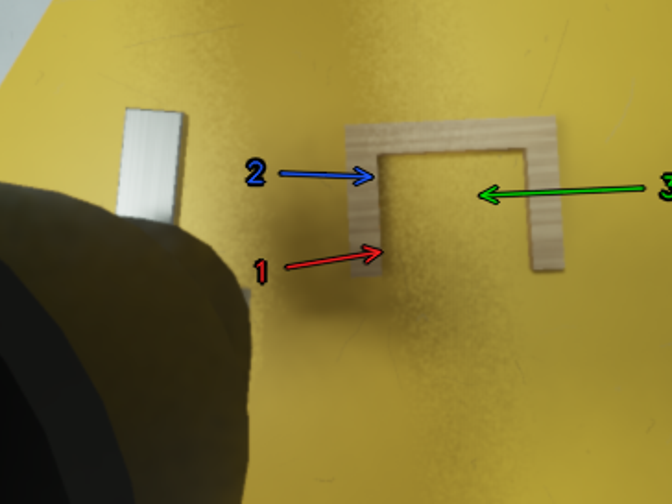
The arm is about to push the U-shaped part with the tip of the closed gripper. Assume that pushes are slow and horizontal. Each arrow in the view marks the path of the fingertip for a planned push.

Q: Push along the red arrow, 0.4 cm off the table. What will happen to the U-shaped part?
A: It slides, and turns counterclockwise by about 5° (seen from above).
